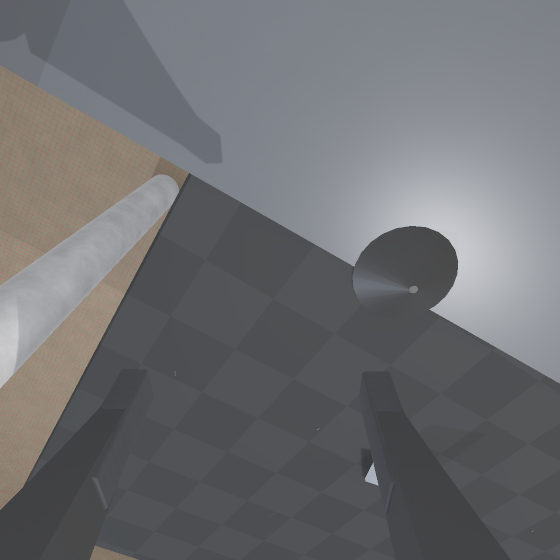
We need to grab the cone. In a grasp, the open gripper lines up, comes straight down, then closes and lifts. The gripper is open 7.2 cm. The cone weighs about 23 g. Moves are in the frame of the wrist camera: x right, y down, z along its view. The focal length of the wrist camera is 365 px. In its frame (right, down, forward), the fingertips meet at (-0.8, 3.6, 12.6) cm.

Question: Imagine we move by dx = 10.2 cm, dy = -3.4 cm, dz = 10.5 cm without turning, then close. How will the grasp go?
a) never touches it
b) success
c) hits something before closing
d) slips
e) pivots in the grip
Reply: d
